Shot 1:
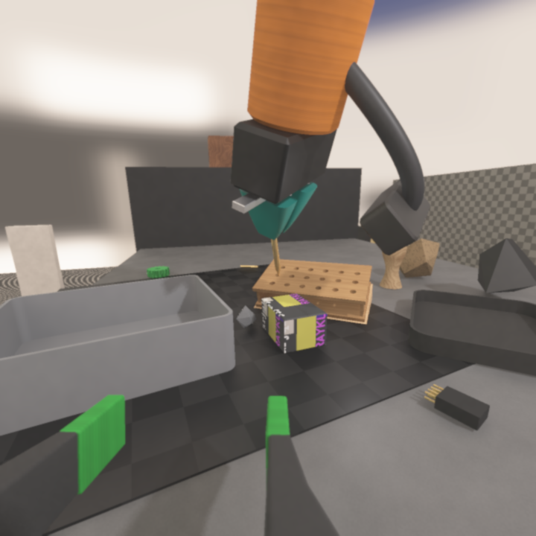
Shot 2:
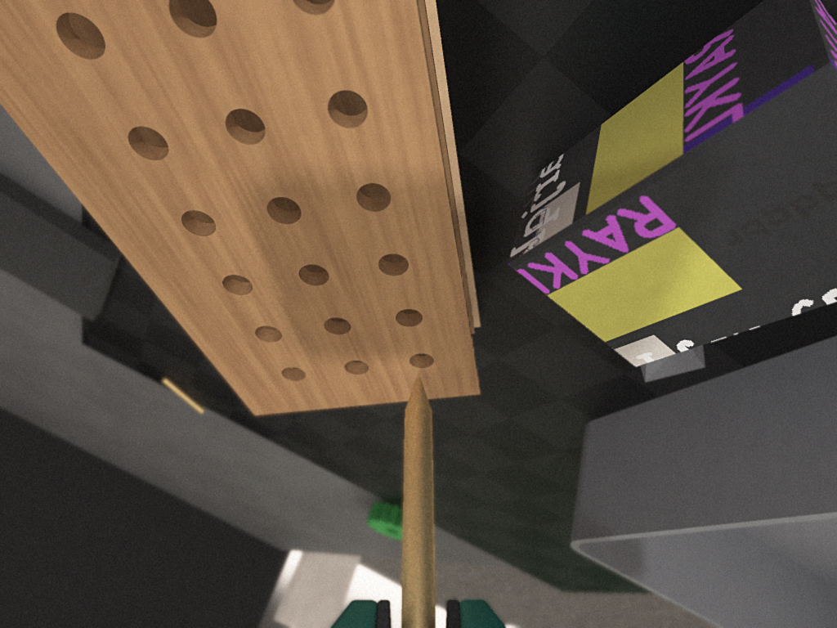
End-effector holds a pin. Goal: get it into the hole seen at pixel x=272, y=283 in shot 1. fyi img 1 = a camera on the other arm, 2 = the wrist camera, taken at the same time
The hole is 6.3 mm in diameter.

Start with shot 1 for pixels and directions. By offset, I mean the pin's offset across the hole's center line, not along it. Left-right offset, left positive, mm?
-8.2 mm
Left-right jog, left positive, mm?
8.2 mm
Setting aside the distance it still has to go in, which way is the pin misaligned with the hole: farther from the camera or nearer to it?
Nearer
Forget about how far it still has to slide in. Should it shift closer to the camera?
No
